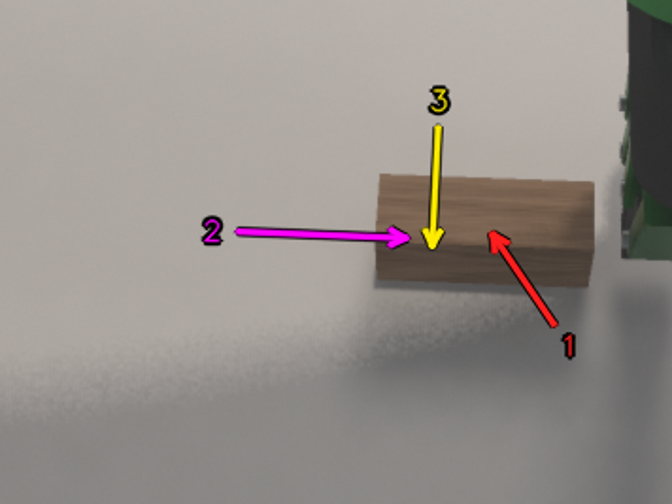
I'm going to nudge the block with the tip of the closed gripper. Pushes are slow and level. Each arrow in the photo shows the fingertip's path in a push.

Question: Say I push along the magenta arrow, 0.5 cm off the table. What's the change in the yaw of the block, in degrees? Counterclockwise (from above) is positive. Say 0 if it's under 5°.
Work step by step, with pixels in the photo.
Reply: The push goes from (238, 231) to (405, 238).
In the photo, it goes mostly right.
The center of mass is at (484, 231). Projected to the push's height, it's at (483, 241).
The push's line passes through the center of mass.
Pushing right, through the center of mass, slides it with almost no turn.
Answer: 0
